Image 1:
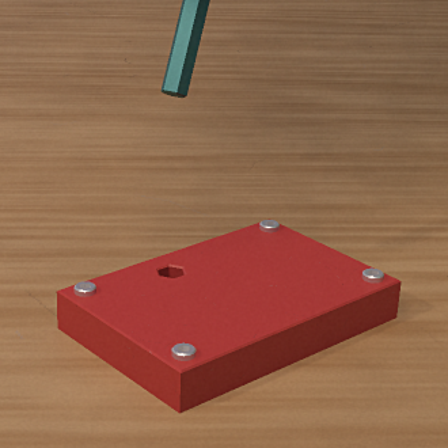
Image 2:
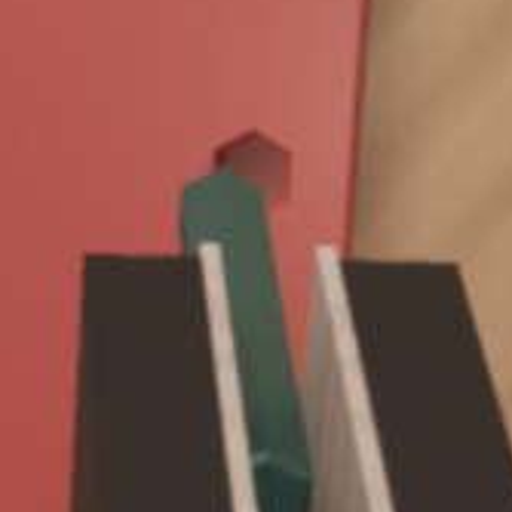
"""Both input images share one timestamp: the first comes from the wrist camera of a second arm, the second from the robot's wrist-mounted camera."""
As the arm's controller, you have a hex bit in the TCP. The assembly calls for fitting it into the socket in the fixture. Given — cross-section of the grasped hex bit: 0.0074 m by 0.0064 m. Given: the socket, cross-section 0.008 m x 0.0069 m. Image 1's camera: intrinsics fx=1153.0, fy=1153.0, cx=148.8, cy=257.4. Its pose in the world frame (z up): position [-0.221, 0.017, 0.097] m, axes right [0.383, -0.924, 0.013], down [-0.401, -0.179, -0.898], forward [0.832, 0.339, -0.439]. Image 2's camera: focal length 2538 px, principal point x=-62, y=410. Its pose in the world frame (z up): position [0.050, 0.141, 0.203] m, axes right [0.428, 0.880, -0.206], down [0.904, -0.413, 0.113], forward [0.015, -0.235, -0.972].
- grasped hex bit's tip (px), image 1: x=173, y=95
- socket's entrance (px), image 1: x=171, y=271
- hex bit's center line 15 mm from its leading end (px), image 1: x=187, y=38
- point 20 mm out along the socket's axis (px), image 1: x=172, y=204
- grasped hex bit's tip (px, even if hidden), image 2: x=219, y=205
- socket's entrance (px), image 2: x=250, y=175
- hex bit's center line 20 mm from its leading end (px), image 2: x=238, y=338
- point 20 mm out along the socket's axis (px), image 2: x=231, y=180
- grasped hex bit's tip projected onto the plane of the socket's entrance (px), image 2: x=270, y=187
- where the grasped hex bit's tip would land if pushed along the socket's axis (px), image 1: x=169, y=267

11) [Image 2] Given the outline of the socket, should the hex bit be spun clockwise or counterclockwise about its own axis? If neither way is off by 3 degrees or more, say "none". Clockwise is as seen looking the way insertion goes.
none

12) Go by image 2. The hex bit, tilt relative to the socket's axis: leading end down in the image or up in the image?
up

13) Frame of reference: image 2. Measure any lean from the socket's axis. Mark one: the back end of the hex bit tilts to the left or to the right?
right

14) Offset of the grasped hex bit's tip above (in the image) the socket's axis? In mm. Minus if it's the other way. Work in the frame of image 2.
-1.1

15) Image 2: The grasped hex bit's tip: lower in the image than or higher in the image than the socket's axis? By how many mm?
1.1 mm lower

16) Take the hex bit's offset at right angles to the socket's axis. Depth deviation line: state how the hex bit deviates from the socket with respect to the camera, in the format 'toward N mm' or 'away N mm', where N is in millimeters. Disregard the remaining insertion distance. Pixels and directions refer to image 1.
away 2.2 mm

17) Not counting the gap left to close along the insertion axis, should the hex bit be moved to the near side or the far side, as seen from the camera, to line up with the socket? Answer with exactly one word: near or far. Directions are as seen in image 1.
near
